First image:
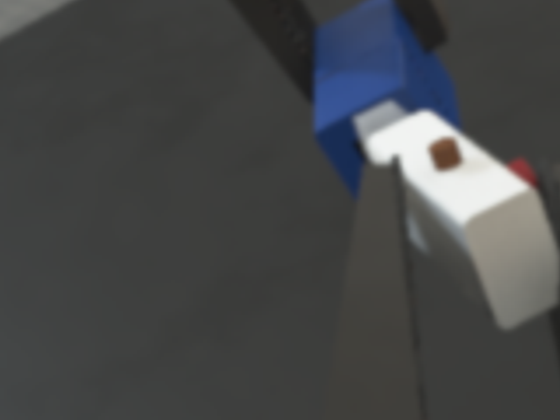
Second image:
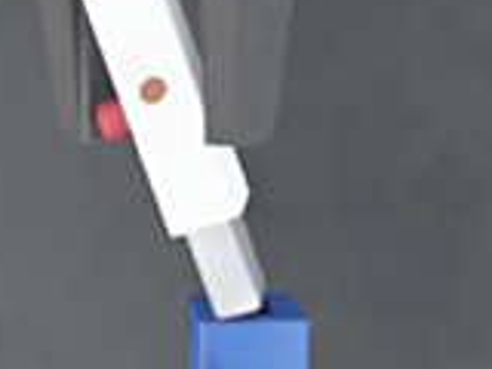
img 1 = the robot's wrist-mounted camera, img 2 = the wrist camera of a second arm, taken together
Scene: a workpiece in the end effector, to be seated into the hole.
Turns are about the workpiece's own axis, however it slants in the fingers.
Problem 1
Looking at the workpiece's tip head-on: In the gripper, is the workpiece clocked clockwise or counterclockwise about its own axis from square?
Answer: Clockwise
